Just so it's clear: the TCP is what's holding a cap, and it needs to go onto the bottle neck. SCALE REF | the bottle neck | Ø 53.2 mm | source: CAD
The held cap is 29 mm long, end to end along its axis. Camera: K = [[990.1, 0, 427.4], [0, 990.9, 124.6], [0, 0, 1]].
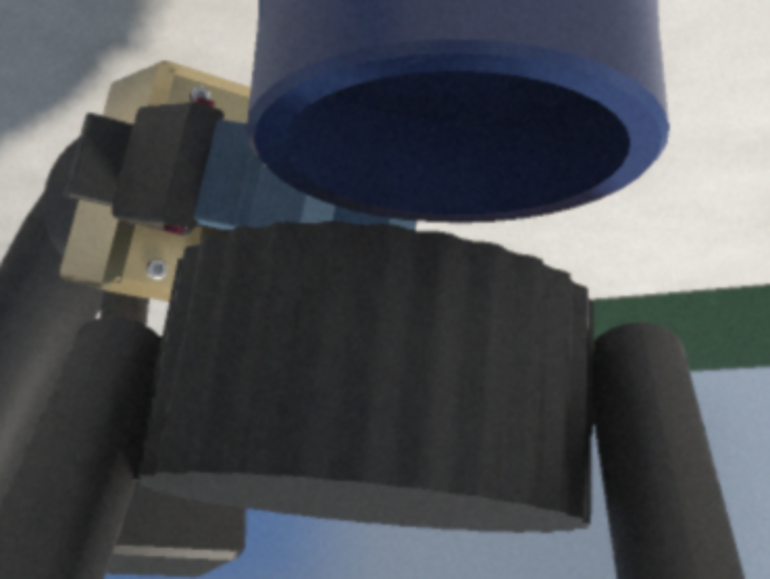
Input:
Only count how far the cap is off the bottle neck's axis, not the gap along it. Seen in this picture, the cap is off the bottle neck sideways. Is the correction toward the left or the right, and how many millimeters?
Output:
Toward the right, 9.2 mm

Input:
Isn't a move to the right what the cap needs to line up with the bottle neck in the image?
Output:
Yes

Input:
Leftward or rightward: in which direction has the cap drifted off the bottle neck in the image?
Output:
Leftward

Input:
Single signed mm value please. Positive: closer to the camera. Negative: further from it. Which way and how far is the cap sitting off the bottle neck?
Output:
-25.5

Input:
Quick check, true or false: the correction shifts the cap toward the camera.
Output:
True

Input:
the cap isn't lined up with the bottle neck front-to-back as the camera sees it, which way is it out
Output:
back, away from the camera

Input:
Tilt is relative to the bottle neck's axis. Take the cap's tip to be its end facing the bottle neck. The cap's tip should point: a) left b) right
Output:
a

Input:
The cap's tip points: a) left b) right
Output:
b

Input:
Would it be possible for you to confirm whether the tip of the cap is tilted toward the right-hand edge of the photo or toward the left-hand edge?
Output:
It is tilted toward the right-hand edge.
